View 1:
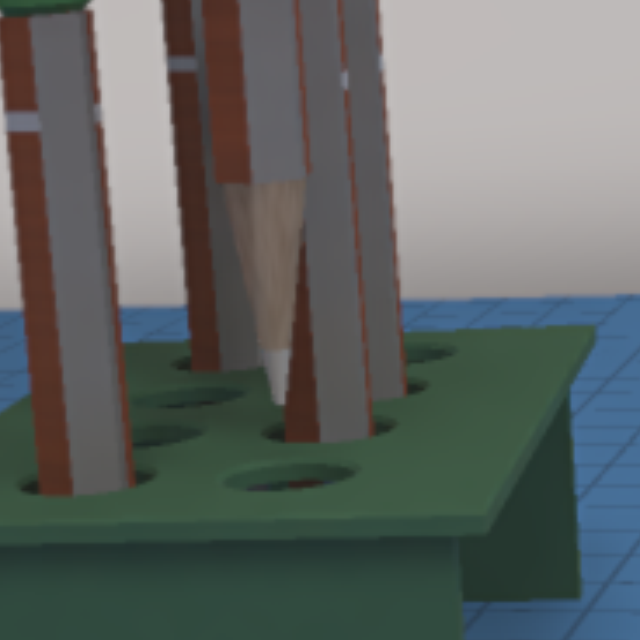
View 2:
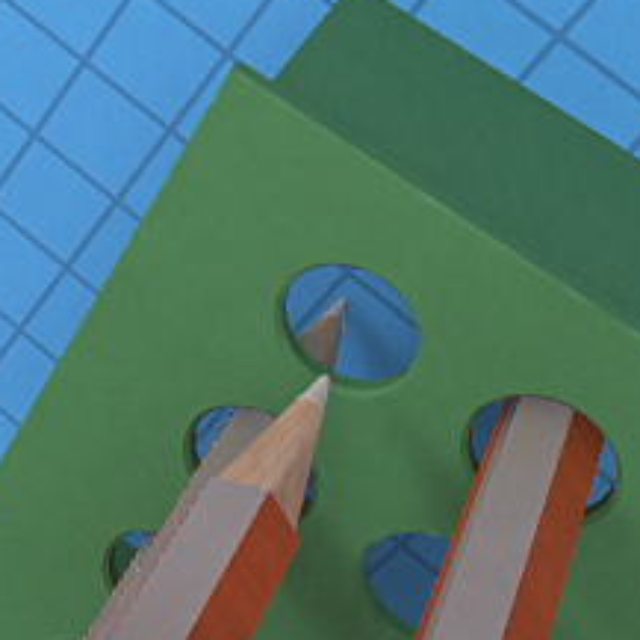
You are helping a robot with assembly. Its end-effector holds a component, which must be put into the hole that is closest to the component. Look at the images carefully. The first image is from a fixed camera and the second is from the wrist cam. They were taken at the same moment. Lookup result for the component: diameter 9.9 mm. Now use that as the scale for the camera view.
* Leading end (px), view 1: (279, 404)
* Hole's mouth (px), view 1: (287, 473)
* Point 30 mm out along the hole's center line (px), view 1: (264, 176)
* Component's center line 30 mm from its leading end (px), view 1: (258, 106)
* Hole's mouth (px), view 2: (346, 331)
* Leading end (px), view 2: (325, 379)
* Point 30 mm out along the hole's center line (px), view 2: (243, 517)
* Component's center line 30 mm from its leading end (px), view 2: (212, 581)
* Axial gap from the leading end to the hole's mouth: 6.9 mm
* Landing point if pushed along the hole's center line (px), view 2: (346, 341)
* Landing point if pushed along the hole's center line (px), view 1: (285, 471)
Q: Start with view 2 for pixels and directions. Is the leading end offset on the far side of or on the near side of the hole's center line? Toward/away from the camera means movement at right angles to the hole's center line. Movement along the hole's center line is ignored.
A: Far side
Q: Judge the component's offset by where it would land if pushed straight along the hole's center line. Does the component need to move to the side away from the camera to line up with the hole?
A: No
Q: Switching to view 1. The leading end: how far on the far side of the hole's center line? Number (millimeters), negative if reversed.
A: 1.2
